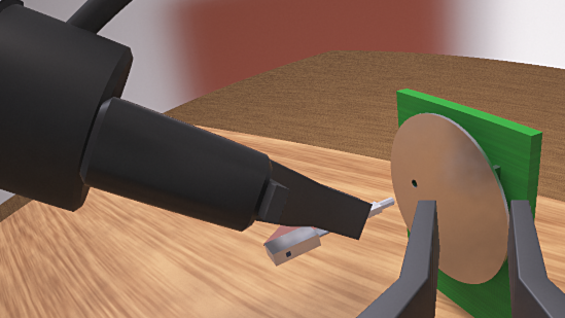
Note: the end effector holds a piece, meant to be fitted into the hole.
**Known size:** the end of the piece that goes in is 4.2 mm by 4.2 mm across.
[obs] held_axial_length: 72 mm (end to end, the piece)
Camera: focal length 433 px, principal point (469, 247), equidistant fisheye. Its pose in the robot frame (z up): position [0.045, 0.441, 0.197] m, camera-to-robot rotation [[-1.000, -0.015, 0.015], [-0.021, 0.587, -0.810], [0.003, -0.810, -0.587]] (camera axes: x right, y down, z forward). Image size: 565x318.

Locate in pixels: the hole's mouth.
(414, 183)
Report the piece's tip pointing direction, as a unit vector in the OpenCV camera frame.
[0.73, -0.40, 0.55]
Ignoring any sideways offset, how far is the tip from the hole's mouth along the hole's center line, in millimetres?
19.9 mm
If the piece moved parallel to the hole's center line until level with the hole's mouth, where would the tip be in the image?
(421, 188)
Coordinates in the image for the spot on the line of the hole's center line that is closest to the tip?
(385, 195)
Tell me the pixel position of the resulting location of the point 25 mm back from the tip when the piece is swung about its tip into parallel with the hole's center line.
(352, 217)
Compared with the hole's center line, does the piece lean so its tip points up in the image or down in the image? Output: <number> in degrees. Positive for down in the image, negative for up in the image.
0
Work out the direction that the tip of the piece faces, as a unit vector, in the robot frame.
[-0.72, -0.70, 0.00]
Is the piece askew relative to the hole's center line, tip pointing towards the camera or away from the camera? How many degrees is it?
0 degrees
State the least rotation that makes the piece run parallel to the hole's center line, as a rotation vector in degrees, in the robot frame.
[0, 0, 0]
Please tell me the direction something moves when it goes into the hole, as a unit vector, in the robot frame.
[-0.72, -0.70, 0.00]
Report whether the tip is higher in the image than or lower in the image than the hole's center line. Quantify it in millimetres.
4.3 mm lower
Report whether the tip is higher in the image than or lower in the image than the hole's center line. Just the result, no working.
lower
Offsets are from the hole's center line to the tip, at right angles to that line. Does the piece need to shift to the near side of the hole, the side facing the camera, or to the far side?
far
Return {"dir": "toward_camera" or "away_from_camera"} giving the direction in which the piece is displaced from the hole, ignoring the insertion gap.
{"dir": "toward_camera"}
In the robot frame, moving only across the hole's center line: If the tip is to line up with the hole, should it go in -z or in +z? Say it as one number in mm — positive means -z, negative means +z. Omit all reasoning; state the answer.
-0.7
